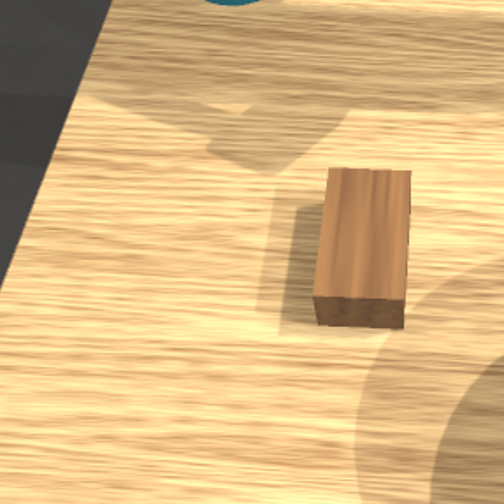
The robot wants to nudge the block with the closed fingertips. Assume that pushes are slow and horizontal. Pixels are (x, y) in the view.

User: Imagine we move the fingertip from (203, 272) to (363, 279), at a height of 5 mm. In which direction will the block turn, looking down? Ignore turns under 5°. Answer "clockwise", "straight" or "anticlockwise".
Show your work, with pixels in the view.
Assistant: In the view, it goes mostly right.
The center of mass is at (365, 246). Projected to the push's height, it's at (366, 255).
The push's line passes below the center of mass.
Pushing right, below the center of mass, turns it counterclockwise.
Answer: anticlockwise
